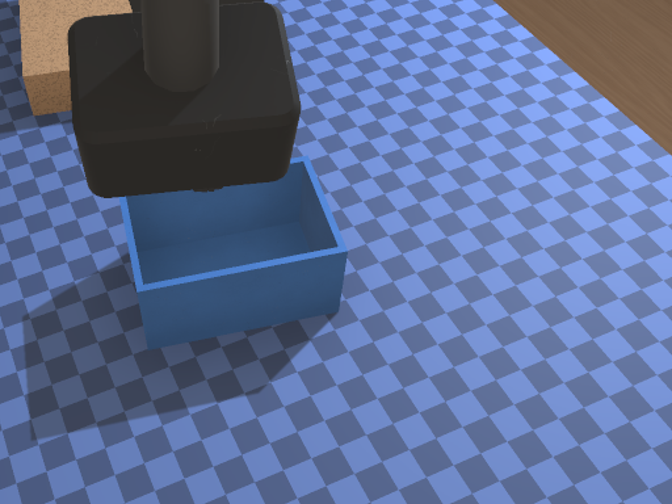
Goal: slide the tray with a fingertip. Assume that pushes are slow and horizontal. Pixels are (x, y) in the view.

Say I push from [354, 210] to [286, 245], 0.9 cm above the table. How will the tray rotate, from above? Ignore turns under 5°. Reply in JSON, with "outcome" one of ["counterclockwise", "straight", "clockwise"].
{"outcome": "straight"}
